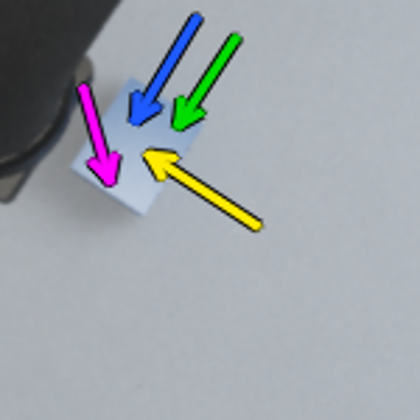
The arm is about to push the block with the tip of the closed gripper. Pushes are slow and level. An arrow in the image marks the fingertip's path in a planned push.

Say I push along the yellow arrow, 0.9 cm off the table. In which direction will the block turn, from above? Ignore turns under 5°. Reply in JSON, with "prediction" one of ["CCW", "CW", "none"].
{"prediction": "none"}
